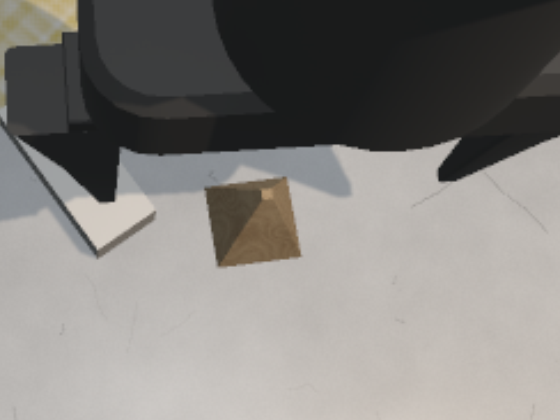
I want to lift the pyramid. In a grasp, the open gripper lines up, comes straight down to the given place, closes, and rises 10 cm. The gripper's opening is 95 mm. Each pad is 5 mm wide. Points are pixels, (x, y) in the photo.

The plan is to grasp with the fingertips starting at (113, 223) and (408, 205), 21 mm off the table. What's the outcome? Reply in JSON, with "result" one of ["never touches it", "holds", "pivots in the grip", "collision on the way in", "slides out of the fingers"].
{"result": "holds"}
